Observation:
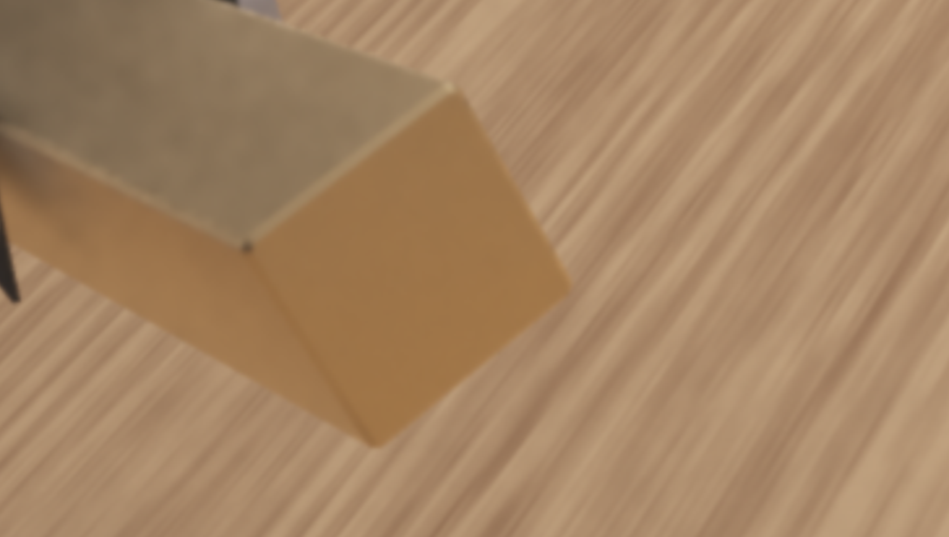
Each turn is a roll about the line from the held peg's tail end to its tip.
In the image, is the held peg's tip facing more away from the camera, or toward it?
toward
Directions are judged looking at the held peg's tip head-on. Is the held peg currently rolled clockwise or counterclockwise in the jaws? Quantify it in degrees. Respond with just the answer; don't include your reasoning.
counterclockwise, 14°
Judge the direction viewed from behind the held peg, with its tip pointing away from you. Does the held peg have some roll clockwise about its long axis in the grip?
yes
